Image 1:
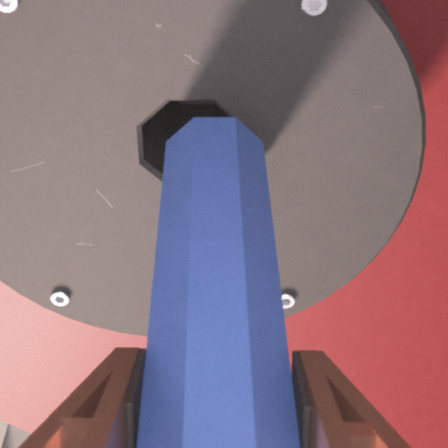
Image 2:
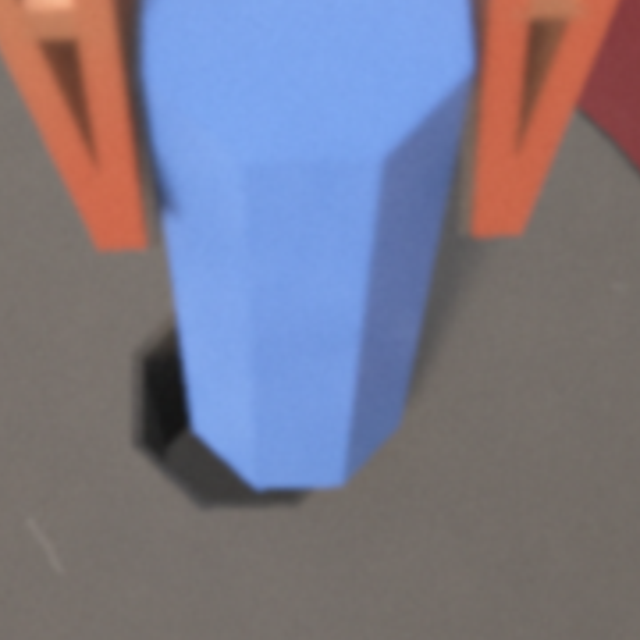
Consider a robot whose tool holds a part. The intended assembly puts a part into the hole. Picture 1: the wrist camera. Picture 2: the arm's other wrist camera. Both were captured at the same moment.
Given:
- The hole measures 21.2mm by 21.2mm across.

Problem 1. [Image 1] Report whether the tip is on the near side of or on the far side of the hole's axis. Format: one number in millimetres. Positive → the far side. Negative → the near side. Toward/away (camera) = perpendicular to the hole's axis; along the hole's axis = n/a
0
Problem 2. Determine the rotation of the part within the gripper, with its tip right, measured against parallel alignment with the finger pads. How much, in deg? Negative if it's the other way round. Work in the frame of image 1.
-1
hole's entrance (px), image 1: x=191, y=146
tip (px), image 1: x=214, y=158
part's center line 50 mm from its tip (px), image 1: x=216, y=346
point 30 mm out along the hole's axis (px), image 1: x=185, y=239
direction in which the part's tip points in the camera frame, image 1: [-0.01, -0.57, 0.82]
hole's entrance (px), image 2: x=245, y=394
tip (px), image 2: x=295, y=386
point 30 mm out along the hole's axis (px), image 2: x=234, y=294
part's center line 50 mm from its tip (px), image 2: x=301, y=187
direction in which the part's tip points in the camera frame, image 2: [0.03, 0.41, 0.91]
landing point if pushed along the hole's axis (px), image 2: x=295, y=397
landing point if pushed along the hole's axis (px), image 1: x=214, y=148
